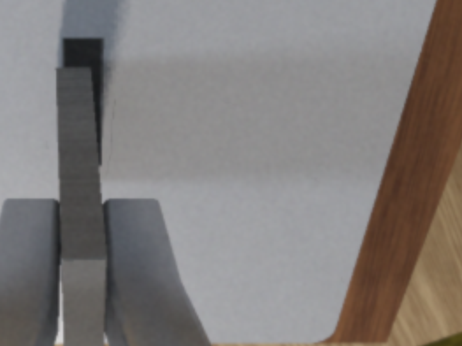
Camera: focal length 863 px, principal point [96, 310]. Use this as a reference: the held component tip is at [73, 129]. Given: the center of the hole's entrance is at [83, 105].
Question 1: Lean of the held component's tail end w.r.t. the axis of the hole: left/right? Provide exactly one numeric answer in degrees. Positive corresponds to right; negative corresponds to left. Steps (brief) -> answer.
Tip at [73, 129]
30 mm back along its center line: [79, 241]
If it were straight, that would be at [72, 241]
The difference has a component of 7.3 px right
At about 6.58 px/mm, that's 7.3 / 6.58 = 1.1 mm
Its tail end leans asin(1.1 / 30) = 2° that way, so its tip points left
So: 2
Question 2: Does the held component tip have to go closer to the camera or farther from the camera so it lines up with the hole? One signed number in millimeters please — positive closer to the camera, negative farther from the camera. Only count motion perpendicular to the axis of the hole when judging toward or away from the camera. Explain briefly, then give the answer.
Tip at [73, 129], hole at [83, 105]
Gap along the axis ≈ 1.1 mm
Pushed straight in, it lands at [73, 125]
Its miss has a component of 20.2 px farther from the camera
Scale that way ≈ 4.9 px/mm
Offset = 20.2 / 4.9 = 4.1 mm
So: 4.1
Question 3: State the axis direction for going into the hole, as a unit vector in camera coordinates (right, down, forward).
[-0.01, -0.72, 0.70]
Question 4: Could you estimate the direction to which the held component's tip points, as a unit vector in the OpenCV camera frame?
[-0.05, -0.72, 0.70]
